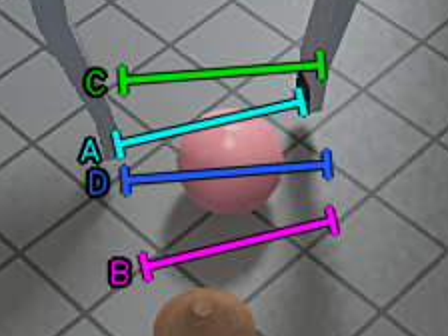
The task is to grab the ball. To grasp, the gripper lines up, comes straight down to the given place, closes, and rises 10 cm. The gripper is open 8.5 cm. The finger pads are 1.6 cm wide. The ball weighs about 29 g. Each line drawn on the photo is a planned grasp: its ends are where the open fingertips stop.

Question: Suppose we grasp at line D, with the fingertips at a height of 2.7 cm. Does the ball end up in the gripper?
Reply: Yes.
